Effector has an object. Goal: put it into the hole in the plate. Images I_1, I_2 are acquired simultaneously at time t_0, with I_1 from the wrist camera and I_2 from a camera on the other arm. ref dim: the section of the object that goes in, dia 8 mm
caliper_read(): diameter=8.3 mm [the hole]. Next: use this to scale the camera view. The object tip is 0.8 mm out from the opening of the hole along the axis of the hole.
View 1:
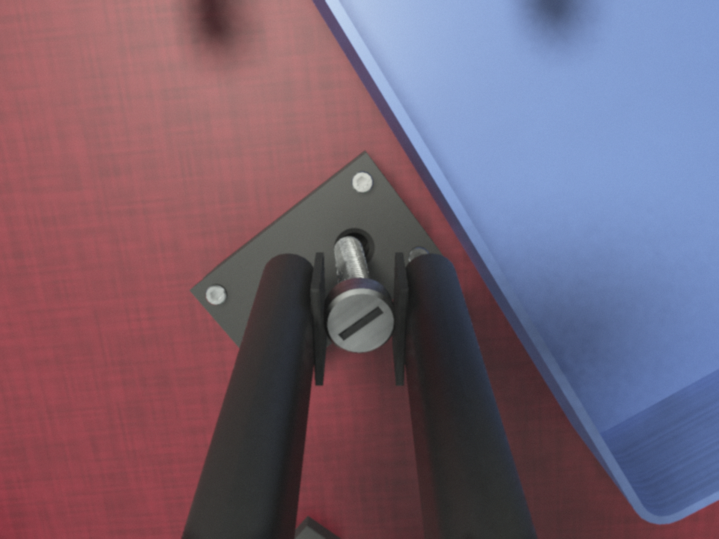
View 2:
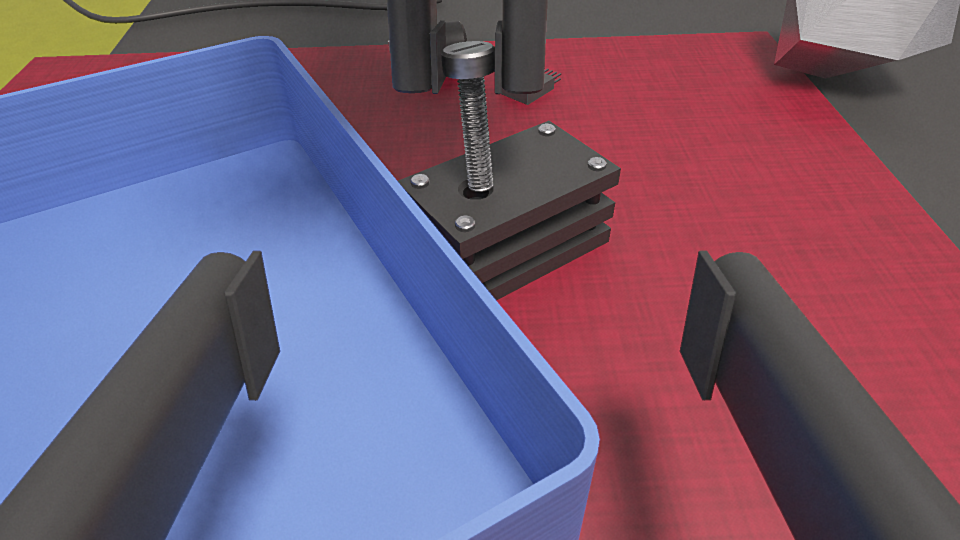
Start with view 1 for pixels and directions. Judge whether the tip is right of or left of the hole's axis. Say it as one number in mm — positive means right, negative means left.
-2

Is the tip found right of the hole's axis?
no

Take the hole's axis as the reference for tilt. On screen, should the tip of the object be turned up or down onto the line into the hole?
down

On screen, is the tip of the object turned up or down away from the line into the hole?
up

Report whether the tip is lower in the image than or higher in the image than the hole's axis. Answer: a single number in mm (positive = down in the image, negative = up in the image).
0
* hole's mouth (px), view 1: [354, 248]
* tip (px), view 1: [348, 249]
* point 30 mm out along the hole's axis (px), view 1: [353, 273]
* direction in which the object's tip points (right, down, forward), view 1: [-0.08, -0.39, 0.92]
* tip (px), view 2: [480, 186]
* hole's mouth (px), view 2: [475, 188]
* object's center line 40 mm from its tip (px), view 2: [468, 55]
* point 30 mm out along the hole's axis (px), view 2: [473, 101]
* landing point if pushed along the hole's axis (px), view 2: [480, 188]
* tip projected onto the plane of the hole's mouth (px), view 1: [348, 248]
